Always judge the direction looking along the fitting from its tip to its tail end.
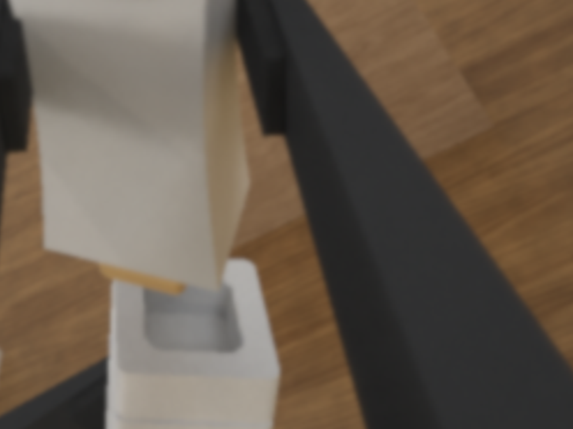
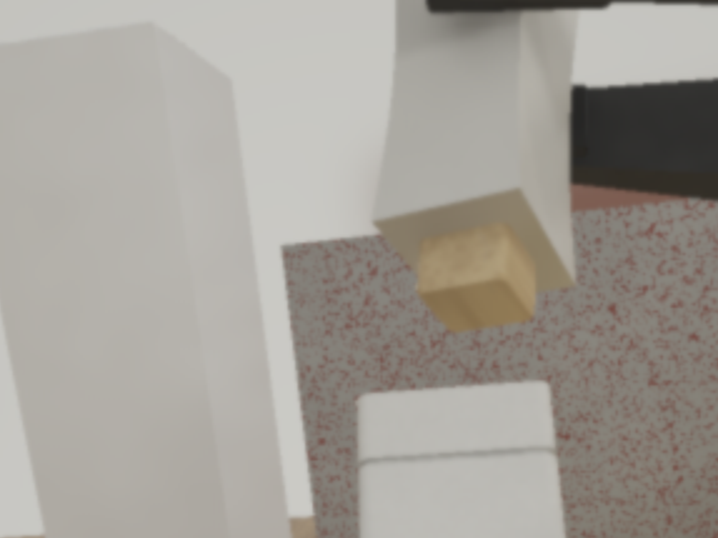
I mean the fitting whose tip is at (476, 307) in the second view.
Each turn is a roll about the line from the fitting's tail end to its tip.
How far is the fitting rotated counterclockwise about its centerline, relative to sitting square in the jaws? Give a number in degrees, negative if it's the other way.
20.8
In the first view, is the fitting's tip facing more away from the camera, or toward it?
Away
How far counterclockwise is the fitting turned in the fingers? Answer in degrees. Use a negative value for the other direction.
20.8
